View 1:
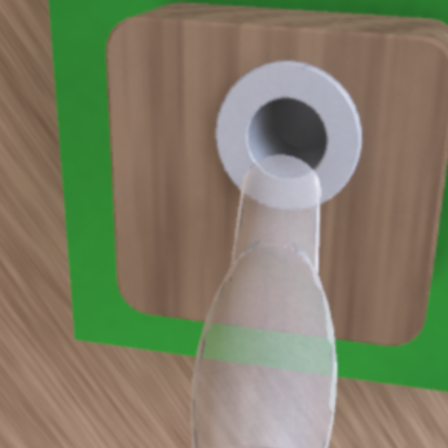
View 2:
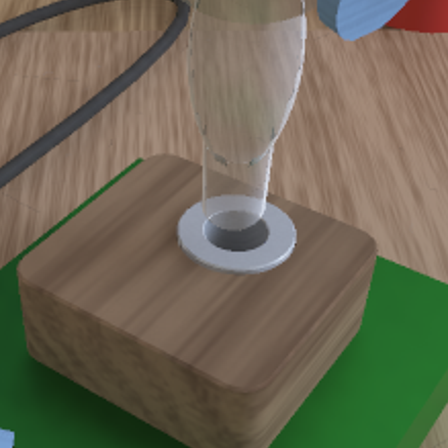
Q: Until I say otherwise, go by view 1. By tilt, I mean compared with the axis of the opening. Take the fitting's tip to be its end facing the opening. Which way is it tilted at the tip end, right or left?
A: left

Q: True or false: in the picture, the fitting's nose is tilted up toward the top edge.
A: True

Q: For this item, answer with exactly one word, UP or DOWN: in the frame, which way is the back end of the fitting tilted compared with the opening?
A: DOWN

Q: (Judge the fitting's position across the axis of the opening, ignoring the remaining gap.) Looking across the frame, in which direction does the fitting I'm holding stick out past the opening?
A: To the right.

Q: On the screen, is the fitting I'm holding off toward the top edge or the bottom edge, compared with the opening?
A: bottom
